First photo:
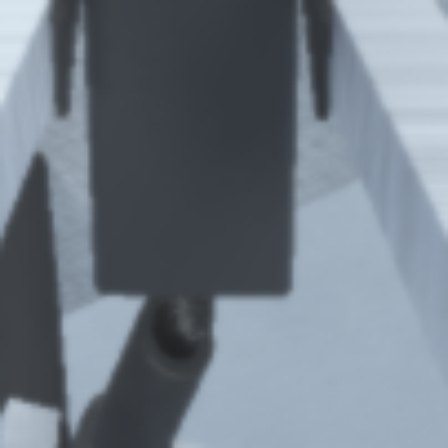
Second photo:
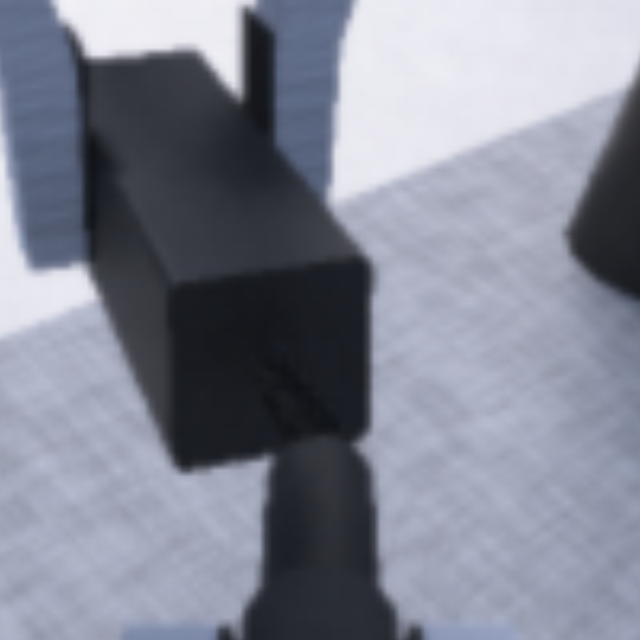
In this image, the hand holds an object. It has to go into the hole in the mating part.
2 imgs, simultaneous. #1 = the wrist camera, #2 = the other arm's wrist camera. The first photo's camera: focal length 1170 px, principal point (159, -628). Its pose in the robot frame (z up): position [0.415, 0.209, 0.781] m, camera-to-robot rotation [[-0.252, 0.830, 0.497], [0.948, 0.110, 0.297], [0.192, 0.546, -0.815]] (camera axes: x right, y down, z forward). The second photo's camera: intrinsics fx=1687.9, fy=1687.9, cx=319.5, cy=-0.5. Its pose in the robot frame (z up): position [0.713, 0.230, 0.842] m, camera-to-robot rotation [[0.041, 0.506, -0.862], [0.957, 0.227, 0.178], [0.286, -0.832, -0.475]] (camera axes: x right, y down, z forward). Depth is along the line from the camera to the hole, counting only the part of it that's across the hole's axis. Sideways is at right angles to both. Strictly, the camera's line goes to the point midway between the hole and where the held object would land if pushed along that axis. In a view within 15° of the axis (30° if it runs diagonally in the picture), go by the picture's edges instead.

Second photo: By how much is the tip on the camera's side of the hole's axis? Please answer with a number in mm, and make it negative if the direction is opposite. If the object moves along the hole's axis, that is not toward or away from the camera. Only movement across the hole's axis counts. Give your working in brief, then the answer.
The second photo: tip at (331, 461), hole at (320, 482)
The first photo: tip at (193, 315), hole at (176, 331)
Let g be the gap along the axis, d the offset away from the second photo's camera, and s the offset to the right in the second photo
s ≈ 1.2 mm
In the second photo it looks 2.0 mm out along the axis: 0.55 g - 0.84 d + 0.01 s = 2.0
In the first photo it looks 2.5 mm out along the axis: 0.61 g + 0.72 d + 0.32 s = 2.5
Solving: g = 3.5 mm, d = -0.1 mm
Answer: +0.1

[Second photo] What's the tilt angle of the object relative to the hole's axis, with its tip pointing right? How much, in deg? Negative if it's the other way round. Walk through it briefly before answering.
Tip at (331, 461)
50 mm back along its center line: (204, 251)
If it were straight, that would be at (329, 245)
The difference has a component of 124.2 px left
At about 7.84 px/mm, that's 124.2 / 7.84 = 15.8 mm
Its tail end leans asin(15.8 / 50) = 18° that way, so its tip points right
Answer: +18

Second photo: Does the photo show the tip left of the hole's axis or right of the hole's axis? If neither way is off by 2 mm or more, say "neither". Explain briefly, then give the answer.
Tip at (331, 461), hole at (320, 482)
Gap along the axis ≈ 3.5 mm
Pushed straight in, it lands at (331, 482)
Its miss has a component of 11.8 px right
Scale that way ≈ 10.21 px/mm
Offset = 11.8 / 10.21 = 1.2 mm
Answer: neither

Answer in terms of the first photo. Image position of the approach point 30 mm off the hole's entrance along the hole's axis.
(250, 165)

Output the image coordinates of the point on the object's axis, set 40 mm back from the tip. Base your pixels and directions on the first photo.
(191, 74)

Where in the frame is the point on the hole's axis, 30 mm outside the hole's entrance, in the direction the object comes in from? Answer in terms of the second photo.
(320, 334)

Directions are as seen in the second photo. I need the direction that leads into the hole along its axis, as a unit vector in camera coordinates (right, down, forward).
[0.00, 0.29, -0.96]

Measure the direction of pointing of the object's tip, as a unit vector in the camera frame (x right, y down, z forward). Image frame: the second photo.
[0.32, 0.29, -0.90]

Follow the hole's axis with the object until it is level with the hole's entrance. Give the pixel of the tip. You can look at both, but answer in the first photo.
(184, 334)

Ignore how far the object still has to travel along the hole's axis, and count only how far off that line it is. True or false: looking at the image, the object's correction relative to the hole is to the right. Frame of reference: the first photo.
False

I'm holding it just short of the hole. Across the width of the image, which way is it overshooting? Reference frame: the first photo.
To the right.

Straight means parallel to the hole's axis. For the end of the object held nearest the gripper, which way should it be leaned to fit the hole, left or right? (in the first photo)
right

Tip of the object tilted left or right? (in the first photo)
Right
